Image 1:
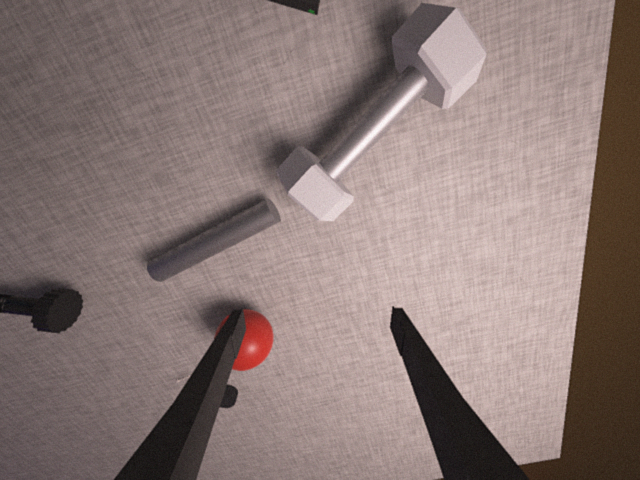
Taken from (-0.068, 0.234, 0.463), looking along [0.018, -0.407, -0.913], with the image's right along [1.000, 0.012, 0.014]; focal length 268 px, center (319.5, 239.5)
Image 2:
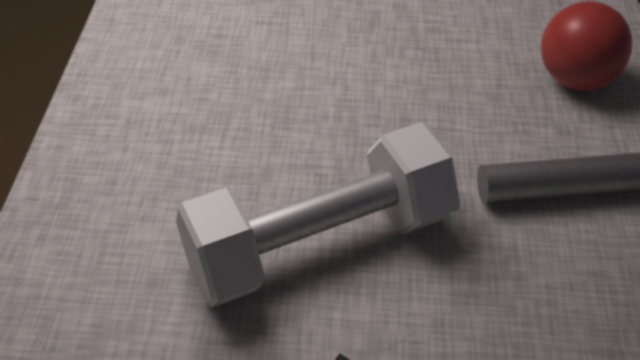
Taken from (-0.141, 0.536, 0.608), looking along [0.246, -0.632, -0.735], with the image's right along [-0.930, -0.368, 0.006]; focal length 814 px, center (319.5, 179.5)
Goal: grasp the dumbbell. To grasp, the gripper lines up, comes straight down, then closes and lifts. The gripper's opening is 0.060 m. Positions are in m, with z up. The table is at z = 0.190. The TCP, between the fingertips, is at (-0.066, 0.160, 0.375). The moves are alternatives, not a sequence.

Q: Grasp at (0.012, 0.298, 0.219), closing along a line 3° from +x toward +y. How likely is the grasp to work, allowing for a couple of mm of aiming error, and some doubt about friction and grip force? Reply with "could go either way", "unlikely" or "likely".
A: unlikely

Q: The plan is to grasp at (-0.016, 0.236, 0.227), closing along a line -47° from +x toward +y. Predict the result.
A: It slips out of the fingers as they lift.

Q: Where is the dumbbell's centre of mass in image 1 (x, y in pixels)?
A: (370, 128)

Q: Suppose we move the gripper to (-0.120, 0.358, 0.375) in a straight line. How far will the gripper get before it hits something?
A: All the way

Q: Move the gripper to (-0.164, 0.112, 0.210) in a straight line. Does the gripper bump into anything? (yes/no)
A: yes

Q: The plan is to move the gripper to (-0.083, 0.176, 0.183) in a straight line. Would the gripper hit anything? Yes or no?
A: Yes

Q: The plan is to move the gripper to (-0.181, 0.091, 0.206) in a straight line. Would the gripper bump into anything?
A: Yes.
